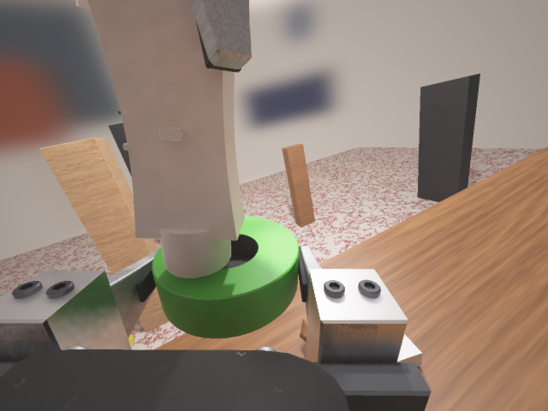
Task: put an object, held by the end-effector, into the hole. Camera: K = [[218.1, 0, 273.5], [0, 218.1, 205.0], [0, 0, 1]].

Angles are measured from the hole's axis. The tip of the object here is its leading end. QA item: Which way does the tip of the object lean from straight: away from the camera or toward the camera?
The tip leans 2° toward the camera.

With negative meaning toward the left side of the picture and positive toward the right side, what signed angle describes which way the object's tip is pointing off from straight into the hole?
-3°

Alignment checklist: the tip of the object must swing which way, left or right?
right

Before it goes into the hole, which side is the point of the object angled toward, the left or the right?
It's angled toward the left.

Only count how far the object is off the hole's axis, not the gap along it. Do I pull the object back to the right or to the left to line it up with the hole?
right

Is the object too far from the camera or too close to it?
Too close to the camera, by 6.4 mm.

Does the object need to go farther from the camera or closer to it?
Farther from the camera, by 6.4 mm.
